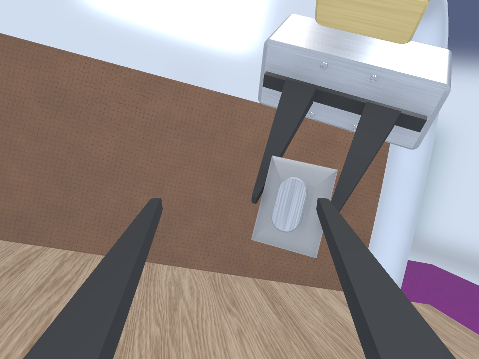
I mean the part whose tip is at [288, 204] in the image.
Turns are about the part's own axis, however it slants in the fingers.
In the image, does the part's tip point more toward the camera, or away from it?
toward

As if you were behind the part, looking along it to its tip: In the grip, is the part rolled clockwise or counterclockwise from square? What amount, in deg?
6.4 degrees clockwise

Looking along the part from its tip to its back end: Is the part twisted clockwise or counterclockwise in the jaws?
counterclockwise

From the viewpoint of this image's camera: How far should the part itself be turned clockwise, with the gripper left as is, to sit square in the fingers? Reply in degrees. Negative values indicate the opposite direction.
6.4
